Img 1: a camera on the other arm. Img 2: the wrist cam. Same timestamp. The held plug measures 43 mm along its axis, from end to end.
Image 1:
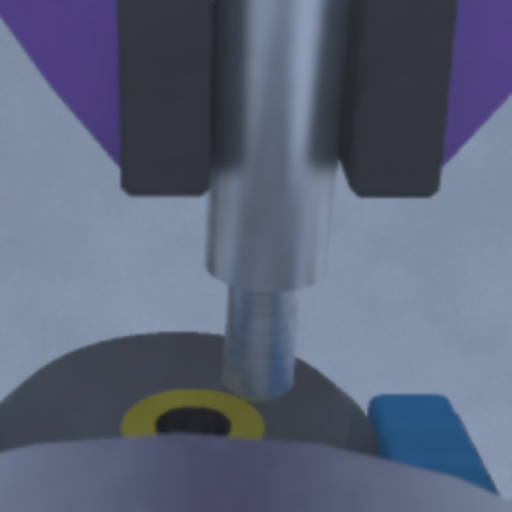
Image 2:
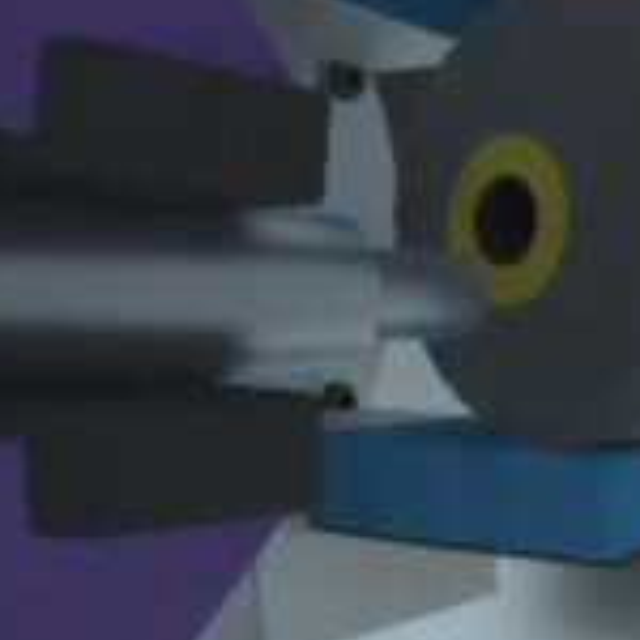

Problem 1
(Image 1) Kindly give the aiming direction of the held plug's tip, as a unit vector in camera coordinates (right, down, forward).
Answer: [-0.02, 0.84, 0.54]
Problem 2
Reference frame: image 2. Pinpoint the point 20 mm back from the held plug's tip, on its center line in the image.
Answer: (206, 292)
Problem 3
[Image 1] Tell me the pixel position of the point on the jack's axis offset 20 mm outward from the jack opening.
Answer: (194, 191)
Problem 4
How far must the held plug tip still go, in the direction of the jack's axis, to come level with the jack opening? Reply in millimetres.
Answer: 3.5 mm
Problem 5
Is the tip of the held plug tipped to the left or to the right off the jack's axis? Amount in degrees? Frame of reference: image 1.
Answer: left, 1°
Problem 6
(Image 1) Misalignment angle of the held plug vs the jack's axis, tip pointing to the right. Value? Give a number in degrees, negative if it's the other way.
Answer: -1
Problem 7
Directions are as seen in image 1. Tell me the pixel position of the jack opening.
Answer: (192, 426)
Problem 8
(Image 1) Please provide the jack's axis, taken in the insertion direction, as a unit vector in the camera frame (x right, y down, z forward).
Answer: [0.00, 0.85, 0.52]
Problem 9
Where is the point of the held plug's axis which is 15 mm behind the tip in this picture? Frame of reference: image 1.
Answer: (269, 213)
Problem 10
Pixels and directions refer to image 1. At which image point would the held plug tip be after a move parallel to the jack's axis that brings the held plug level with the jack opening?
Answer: (255, 426)
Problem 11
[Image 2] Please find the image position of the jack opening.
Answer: (505, 220)
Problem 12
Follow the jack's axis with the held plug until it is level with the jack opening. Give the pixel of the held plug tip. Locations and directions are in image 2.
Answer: (503, 296)
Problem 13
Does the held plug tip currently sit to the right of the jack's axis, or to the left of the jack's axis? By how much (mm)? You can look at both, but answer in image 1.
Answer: right, 5.0 mm
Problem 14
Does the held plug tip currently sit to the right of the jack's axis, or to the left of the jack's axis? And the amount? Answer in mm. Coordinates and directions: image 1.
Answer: right, 5.0 mm
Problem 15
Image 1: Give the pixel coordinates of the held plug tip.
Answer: (257, 388)
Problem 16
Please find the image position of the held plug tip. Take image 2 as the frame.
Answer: (466, 294)
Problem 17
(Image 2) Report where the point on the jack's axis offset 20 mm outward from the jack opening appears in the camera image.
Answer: (266, 194)
